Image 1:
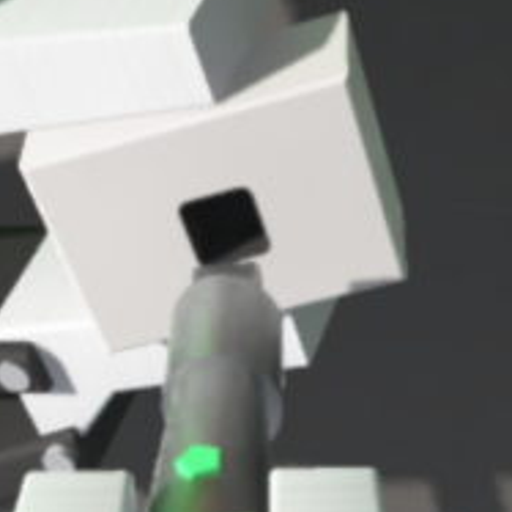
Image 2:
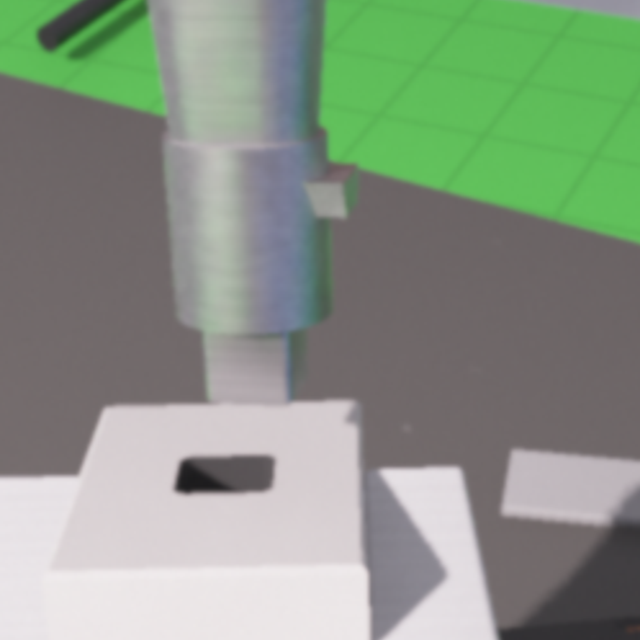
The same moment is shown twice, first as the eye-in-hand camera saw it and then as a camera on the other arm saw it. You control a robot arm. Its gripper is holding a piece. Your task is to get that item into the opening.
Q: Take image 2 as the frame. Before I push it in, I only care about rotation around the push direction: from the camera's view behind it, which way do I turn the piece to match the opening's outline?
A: Counterclockwise

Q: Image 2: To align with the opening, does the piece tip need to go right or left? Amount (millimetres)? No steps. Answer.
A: 3 mm left

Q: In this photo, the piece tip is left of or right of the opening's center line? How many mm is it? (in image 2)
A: 3 mm right

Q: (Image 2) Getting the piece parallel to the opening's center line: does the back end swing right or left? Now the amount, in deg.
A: 0°
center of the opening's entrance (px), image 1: (224, 228)
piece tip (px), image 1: (229, 292)
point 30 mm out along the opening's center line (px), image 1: (213, 384)
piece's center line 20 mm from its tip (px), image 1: (222, 399)
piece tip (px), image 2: (258, 390)
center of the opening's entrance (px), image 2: (225, 473)
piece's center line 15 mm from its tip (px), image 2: (249, 217)
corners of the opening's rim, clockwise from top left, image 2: (181, 456), (275, 454), (271, 492), (172, 494)
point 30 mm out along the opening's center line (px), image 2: (202, 129)
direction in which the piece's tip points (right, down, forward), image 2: [0.03, 0.87, 0.50]
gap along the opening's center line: 8 mm
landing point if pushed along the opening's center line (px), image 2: (263, 474)
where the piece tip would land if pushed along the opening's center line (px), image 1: (232, 254)
